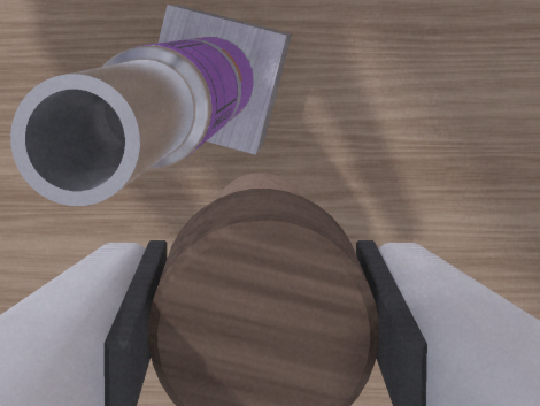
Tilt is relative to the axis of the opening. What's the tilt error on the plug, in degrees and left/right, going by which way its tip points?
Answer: 6° left
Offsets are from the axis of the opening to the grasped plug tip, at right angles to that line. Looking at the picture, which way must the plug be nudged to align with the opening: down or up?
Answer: Up
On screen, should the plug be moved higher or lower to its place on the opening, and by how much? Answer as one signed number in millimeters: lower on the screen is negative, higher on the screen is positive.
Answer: +10.2 mm
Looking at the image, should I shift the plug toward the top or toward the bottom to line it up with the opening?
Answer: Shift it toward the top of the image.
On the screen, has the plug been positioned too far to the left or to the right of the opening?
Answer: It has been positioned too far to the right.
